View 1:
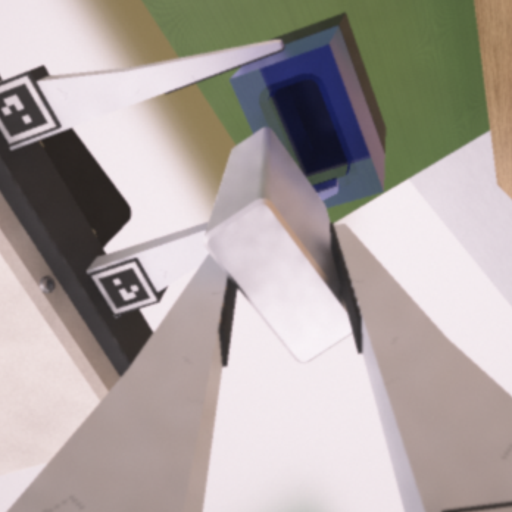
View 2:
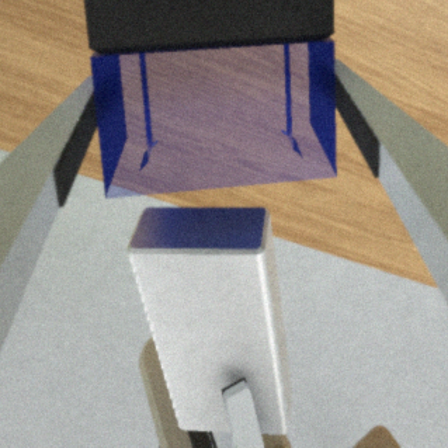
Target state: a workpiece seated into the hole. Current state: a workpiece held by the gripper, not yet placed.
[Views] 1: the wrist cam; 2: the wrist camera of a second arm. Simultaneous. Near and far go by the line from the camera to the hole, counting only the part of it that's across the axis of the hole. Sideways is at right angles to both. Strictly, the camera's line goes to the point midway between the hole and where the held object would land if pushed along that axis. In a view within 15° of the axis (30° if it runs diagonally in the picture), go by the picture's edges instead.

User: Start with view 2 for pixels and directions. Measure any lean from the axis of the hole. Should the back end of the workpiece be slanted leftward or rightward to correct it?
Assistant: It should be slanted leftward.
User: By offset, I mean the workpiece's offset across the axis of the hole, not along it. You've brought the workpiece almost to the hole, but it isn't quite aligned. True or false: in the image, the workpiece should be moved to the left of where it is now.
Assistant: False
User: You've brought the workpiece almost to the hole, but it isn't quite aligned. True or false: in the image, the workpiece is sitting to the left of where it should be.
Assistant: True
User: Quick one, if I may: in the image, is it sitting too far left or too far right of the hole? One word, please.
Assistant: left
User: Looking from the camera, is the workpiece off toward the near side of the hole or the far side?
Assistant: Near side
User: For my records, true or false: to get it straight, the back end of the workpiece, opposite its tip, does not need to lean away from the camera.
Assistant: True
